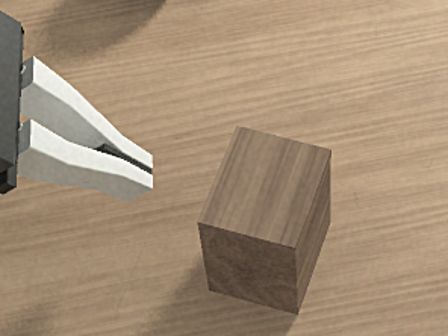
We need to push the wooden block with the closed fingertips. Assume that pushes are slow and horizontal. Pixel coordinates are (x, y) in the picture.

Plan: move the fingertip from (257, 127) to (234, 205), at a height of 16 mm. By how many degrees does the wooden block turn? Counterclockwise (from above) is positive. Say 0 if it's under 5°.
24
